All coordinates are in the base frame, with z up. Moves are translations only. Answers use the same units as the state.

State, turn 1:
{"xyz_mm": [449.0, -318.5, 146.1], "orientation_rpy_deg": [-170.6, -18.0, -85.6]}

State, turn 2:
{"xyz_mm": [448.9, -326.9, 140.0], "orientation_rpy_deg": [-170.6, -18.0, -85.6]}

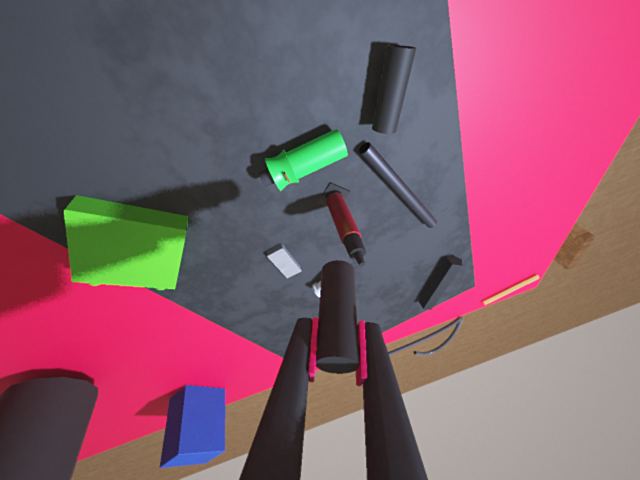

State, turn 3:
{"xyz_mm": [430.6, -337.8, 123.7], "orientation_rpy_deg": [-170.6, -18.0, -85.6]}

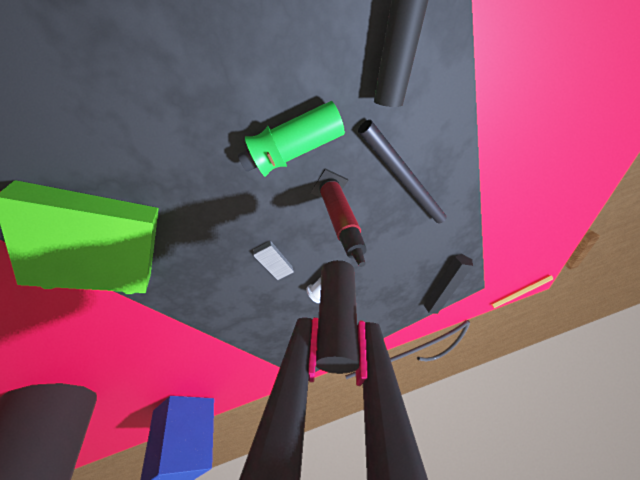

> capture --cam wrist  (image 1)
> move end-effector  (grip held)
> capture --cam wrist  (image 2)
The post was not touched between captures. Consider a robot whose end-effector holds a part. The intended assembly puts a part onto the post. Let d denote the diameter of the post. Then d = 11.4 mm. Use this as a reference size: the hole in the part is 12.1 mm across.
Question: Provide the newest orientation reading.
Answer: [-170.6, -18.0, -85.6]
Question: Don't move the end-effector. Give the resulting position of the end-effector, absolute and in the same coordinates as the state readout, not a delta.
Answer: [430.6, -337.8, 123.7]
